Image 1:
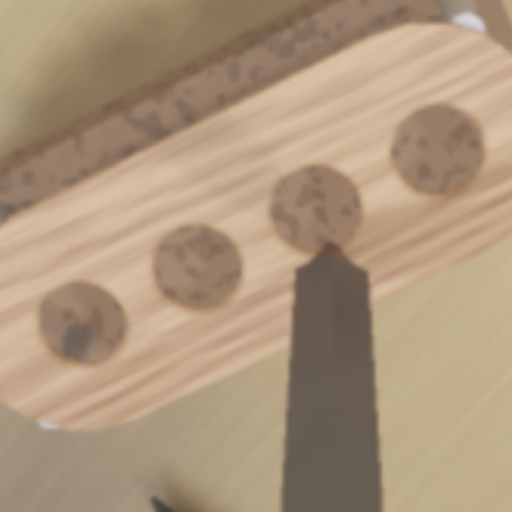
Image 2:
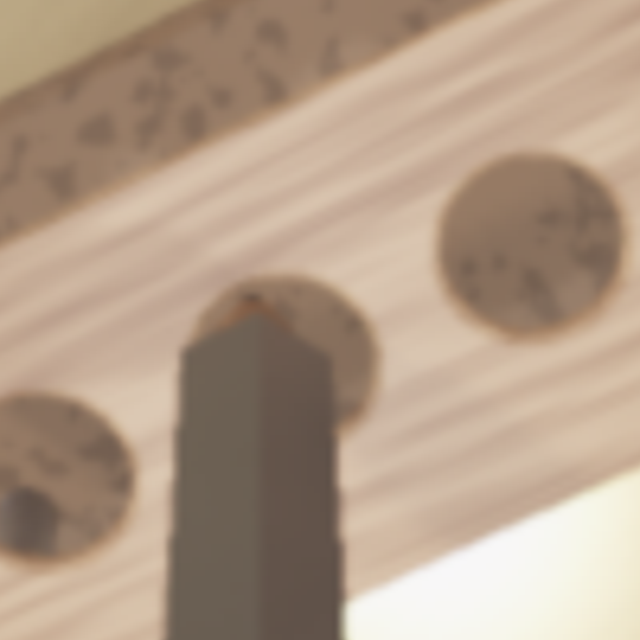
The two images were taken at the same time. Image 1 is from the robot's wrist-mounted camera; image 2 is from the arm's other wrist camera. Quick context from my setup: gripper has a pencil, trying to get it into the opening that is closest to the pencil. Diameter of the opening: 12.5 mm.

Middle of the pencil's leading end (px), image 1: [330, 245]
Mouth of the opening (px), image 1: [315, 211]
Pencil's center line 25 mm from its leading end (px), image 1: [330, 308]
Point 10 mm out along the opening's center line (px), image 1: [315, 234]
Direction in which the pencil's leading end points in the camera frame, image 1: [-0.02, -0.44, 0.90]
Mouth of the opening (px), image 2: [284, 368]
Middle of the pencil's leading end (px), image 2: [253, 301]
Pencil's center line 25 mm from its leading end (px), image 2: [253, 432]
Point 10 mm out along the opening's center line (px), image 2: [285, 419]
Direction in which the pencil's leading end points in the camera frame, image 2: [-0.02, -0.44, 0.90]
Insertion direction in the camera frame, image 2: [-0.02, -0.44, 0.90]
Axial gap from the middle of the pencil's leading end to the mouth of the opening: 0.2 mm
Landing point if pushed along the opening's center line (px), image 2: [253, 300]
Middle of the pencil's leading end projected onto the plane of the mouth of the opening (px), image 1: [330, 244]

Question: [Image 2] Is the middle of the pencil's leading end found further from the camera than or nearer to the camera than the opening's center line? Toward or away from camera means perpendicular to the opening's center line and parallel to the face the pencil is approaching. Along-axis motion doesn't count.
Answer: Nearer

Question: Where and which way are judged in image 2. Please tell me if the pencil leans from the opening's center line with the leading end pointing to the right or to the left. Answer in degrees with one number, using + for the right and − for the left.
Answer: 0.0

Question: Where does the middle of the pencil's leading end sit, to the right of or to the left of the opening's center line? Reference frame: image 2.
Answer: Left

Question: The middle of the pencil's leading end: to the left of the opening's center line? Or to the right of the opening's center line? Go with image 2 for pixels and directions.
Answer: Left

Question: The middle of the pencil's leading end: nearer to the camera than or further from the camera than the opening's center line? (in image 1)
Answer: Further
